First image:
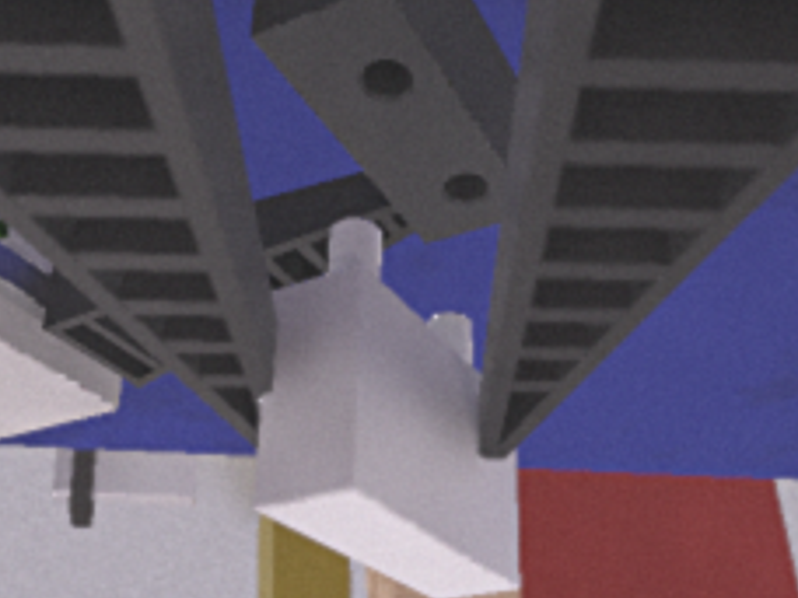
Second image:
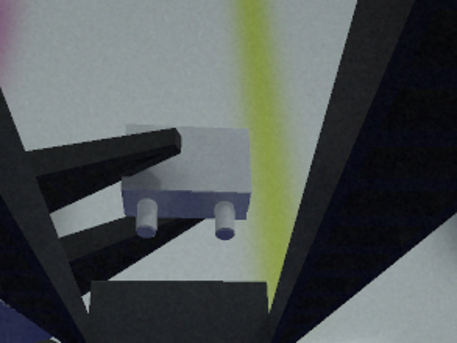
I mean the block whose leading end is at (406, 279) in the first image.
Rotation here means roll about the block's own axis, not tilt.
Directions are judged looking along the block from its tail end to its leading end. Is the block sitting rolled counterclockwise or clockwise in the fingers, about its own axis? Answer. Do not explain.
Counterclockwise

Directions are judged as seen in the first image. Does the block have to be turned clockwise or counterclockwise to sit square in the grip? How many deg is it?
Clockwise, 30°
